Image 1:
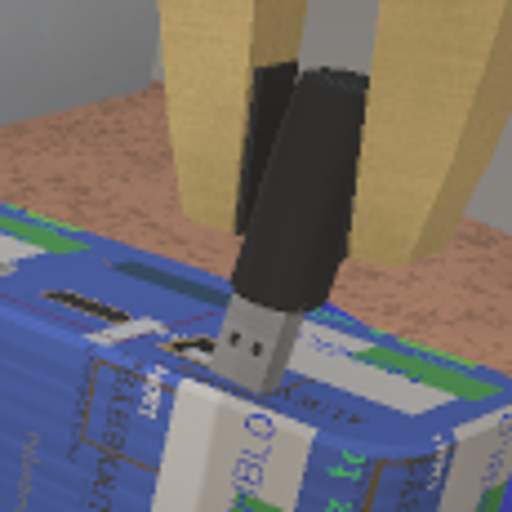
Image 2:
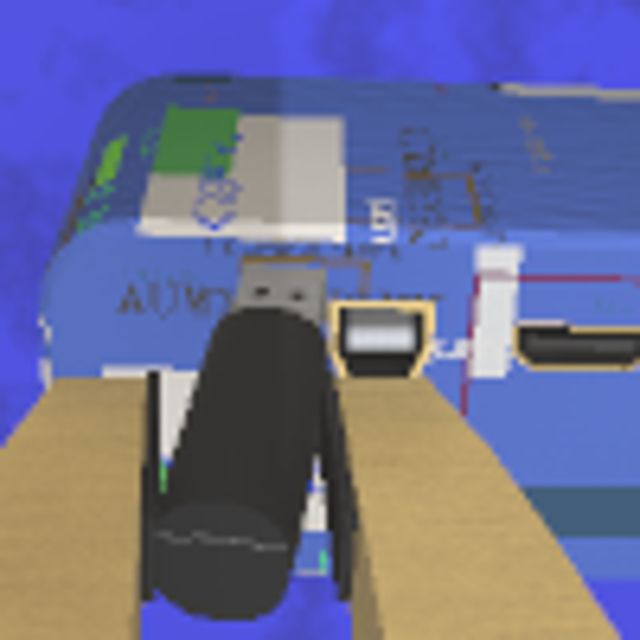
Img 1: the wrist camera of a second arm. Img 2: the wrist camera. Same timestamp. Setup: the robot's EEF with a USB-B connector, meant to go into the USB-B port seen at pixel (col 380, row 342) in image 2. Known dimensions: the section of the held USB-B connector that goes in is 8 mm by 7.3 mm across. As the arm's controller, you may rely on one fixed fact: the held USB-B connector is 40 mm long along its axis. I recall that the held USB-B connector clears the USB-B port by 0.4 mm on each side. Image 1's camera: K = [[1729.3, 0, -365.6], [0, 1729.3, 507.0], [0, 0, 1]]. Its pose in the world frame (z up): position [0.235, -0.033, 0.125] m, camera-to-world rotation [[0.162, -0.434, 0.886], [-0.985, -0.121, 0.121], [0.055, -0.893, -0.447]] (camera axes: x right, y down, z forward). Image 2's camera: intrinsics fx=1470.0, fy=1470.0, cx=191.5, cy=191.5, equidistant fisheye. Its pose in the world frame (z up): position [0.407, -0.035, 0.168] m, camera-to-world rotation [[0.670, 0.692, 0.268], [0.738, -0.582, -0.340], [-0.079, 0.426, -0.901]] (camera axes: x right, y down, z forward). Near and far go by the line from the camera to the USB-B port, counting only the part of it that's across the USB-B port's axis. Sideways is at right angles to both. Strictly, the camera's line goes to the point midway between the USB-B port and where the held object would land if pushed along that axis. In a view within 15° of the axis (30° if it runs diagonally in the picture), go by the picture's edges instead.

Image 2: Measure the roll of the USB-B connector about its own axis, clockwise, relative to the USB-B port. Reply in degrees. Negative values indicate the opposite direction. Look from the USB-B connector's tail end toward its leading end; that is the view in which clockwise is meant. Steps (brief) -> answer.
Across its leading end, its midline runs from [245, 293] to [326, 300]
Matched to the USB-B port, that would run from [245, 293] to [326, 300]
So it's rolled about 0°
Answer: 0
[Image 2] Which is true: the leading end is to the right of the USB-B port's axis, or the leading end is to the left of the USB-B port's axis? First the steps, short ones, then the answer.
Leading end at [285, 296], USB-B port at [380, 342]
Gap along the axis ≈ 0.5 mm
Pushed straight in, it lands at [285, 294]
Its miss has a component of 94.4 px left
Scale that way ≈ 10.06 px/mm
Offset = 94.4 / 10.06 = 9.4 mm
Answer: left
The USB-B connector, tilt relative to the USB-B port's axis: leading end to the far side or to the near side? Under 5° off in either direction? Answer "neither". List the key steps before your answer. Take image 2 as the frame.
If it were straight, the USB-B connector would be seen about 29° from end-on
It's seen about 31° from end-on
Its tail end leans 31 - 29 = 2° to the far side, so its leading end points to the near side
Answer: neither
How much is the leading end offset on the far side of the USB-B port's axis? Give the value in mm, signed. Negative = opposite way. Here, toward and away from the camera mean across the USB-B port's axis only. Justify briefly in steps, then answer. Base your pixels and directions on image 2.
Image 2: leading end at [285, 296], USB-B port at [380, 342]
Image 1: leading end at [247, 378], USB-B port at [208, 351]
Let g be the gap along the axis, d the offset away from image 2's camera, and s the offset to the right in image 2
s ≈ -9.4 mm
In image 2 it looks -5.1 mm out along the axis: 0.52 g + 0.85 d + 0.05 s = -5.1
In image 1 it looks -2.6 mm out along the axis: 0.94 g + 0.29 d + 0.15 s = -2.6
Solving: g = 0.5 mm, d = -5.8 mm
Answer: -5.8
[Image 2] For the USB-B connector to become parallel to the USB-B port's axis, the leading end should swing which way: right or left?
left
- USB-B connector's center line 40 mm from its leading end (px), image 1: [350, 83]
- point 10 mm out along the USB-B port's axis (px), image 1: [223, 282]
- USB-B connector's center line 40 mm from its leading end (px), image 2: [220, 562]
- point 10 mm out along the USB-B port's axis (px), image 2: [384, 397]
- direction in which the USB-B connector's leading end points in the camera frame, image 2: [0.18, -0.44, 0.88]
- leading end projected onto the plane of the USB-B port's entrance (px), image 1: [246, 382]
